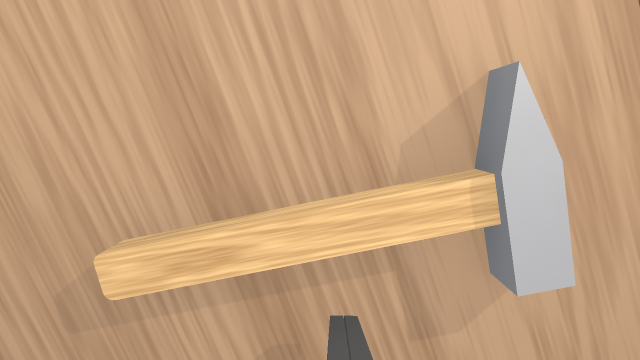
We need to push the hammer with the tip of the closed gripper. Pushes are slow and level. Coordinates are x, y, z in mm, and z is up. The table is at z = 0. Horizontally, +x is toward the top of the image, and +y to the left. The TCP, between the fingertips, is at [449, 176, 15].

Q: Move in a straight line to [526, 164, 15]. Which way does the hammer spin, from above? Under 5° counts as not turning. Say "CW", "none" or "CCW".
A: CW

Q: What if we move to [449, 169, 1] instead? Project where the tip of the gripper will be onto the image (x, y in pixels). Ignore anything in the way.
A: [356, 316]

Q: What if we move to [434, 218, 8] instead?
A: [249, 354]

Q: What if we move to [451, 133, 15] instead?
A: [444, 328]
